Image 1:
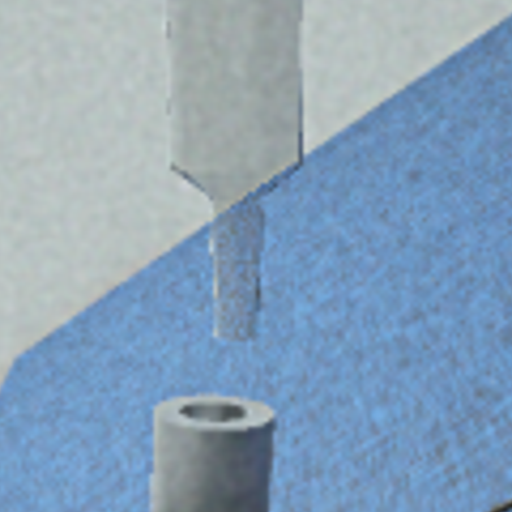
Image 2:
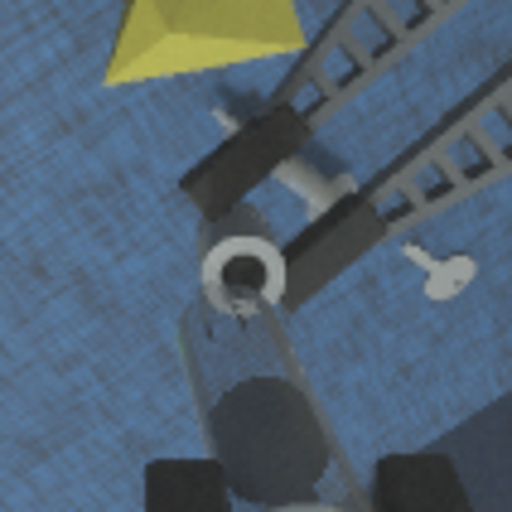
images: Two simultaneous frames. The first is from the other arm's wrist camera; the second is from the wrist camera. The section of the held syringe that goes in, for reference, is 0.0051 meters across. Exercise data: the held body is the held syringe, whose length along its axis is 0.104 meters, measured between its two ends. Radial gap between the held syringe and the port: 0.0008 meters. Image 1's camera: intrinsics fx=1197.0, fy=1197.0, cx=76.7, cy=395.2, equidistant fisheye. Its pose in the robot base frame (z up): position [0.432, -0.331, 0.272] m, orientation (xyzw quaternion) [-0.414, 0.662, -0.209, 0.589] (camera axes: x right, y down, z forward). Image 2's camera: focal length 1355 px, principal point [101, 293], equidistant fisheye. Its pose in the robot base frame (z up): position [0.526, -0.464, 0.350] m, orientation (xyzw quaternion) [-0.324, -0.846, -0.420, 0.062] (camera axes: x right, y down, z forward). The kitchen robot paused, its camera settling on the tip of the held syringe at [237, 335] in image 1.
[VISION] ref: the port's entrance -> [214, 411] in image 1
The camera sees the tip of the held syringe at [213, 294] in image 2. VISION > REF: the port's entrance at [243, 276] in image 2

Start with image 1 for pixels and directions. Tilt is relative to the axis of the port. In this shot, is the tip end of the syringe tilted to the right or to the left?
It's tilted to the right.
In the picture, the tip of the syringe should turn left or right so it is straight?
left
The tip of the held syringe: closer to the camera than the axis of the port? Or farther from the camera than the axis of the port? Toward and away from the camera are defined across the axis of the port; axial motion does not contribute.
Farther
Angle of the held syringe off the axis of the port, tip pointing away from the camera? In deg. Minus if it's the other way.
3
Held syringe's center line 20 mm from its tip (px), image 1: [235, 129]
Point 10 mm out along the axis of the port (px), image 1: [217, 308]
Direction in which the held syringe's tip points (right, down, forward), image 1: [0.04, 0.95, 0.31]
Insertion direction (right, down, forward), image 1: [0.00, 0.96, 0.27]
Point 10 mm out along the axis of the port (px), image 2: [249, 297]
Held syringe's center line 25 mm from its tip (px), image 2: [237, 357]
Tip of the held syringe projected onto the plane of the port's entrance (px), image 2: [211, 280]
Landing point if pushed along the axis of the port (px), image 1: [234, 400]
